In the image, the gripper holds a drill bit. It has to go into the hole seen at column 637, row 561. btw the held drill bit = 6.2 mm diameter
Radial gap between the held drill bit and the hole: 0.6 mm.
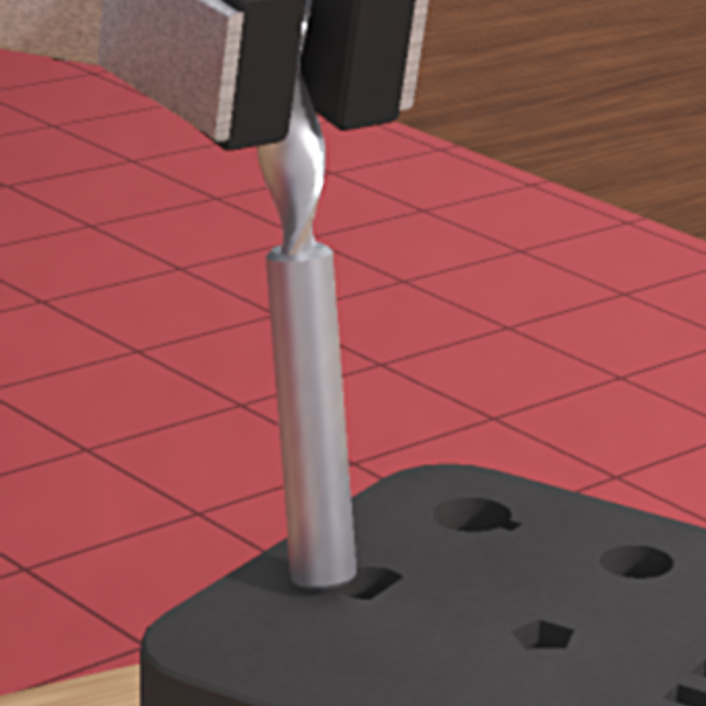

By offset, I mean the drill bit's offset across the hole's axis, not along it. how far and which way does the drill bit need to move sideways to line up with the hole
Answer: 30.2 mm right

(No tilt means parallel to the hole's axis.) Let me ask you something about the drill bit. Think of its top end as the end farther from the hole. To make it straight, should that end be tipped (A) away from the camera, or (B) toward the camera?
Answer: B

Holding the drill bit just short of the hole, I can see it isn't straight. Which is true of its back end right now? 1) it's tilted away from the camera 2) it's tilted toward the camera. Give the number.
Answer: 1

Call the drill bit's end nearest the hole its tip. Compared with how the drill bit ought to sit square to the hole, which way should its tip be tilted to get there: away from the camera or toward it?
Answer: Away from the camera

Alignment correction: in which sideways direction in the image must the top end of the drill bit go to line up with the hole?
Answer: Right

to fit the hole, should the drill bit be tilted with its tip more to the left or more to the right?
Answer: left

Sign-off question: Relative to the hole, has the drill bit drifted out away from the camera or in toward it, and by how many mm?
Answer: In toward the camera, 7.7 mm
